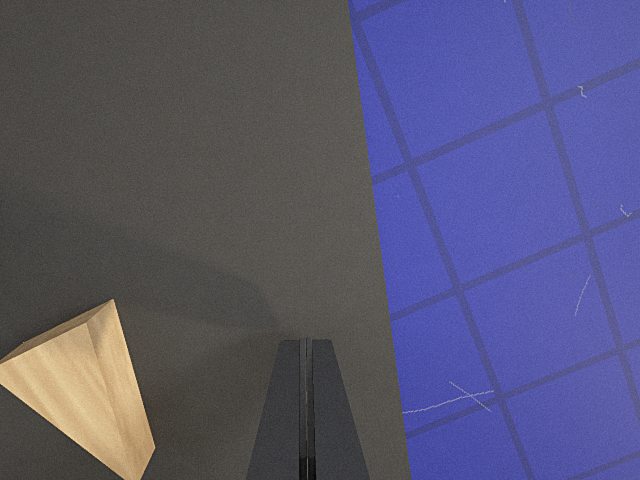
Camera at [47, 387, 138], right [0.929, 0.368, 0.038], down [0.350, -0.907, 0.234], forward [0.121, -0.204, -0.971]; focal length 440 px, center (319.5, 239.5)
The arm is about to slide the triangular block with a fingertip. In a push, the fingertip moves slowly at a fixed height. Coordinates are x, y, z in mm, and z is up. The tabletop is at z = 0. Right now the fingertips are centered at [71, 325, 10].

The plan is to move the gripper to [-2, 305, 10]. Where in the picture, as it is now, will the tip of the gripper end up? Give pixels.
[58, 332]

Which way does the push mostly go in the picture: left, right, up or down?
left

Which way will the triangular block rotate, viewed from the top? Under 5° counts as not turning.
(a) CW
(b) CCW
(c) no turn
b

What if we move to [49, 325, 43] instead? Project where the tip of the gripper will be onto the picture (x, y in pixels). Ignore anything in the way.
[218, 386]
